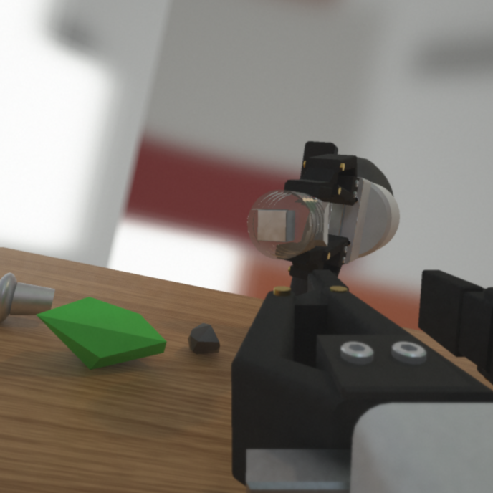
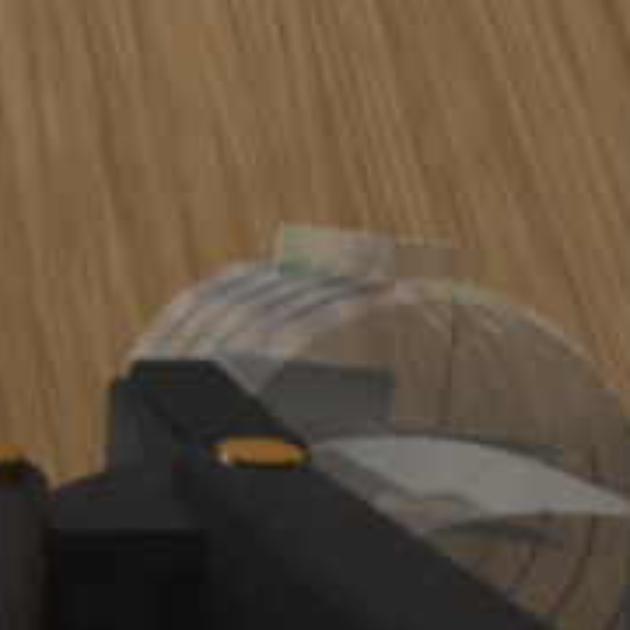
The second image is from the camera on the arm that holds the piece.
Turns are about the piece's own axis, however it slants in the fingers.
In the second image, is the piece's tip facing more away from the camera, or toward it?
away
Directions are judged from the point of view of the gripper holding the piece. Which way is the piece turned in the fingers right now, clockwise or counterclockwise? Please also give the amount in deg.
clockwise, 7°
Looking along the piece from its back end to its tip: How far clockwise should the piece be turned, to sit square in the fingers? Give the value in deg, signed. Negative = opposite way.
-7
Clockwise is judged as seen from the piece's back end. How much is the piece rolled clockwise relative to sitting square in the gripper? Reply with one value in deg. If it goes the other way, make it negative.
7
